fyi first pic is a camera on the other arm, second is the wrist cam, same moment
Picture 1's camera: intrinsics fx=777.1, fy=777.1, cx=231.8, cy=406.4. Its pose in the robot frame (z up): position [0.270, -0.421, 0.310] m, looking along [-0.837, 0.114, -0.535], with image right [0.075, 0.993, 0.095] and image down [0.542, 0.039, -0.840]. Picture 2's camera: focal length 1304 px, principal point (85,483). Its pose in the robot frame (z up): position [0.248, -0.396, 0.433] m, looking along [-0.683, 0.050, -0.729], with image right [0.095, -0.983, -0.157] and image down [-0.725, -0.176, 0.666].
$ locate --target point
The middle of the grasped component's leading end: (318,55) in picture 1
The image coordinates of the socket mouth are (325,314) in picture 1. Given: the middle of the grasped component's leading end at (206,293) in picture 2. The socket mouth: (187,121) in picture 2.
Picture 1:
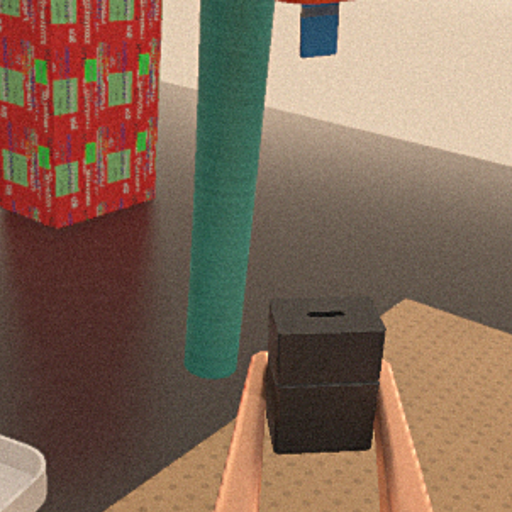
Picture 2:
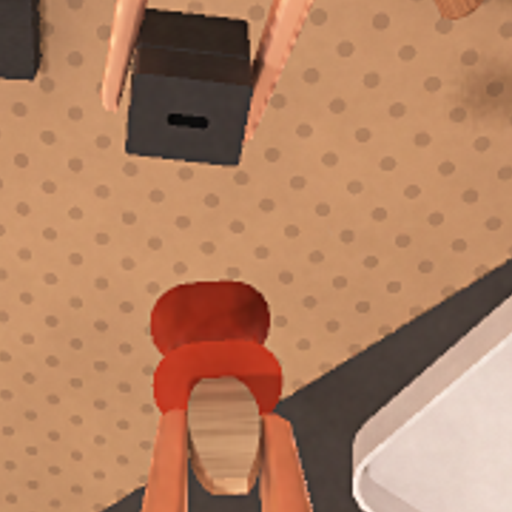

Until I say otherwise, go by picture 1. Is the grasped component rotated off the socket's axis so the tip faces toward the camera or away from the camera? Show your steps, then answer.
If it were straight, the grasped component would be seen about 81° from end-on
It's seen about 74° from end-on
Its rear end leans 81 - 74 = 7° toward the camera, so its tip points away from the camera
Final answer: away
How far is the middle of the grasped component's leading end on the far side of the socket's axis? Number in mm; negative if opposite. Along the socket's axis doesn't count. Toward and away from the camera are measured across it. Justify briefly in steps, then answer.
Picture 1: tip at (318,55), socket at (325,314)
Picture 2: tip at (206,293), socket at (187,121)
Let g be the gap along the axis, d the offset away from picture 1's camera, and s the offset to the right in picture 1
s ≈ -3.8 mm
In picture 1 it looks 35.7 mm out along the axis: 0.9 g + 0.44 d + 0.01 s = 35.7
In picture 2 it looks 21.1 mm out along the axis: 0.45 g + 0.84 d - 0.29 s = 21.1
Solving: g = 38.0 mm, d = 3.4 mm
Final answer: 3.4
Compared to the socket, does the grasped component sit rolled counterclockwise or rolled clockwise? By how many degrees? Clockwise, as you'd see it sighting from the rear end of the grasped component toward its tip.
counterclockwise, 10 degrees
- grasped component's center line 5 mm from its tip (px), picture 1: (319,16)
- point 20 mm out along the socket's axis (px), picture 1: (335,193)
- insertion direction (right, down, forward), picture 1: [0.00, 0.83, 0.55]
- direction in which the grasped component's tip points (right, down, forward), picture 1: [0.02, 0.76, 0.65]
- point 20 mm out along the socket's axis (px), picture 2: (187,190)
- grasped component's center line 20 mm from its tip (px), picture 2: (216,374)
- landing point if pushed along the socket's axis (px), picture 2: (204,147)
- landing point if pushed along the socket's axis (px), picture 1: (303,304)
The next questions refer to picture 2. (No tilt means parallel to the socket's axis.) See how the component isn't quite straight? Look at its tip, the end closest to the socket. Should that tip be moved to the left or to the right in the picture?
Right
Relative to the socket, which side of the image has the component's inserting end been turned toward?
Left
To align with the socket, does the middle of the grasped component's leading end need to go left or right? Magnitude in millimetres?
left, 2.5 mm
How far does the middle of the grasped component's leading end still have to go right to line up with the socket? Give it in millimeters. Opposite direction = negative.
-2.5
